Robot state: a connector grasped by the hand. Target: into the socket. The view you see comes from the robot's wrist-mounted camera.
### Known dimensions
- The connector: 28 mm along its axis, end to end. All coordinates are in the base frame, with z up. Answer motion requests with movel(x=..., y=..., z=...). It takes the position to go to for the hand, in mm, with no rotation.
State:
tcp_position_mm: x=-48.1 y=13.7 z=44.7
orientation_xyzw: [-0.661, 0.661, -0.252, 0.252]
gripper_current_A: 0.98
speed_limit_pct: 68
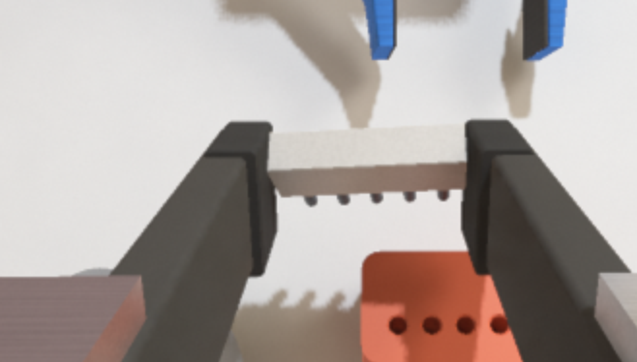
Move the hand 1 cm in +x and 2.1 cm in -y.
movel(x=-38.1, y=-7.3, z=44.7)
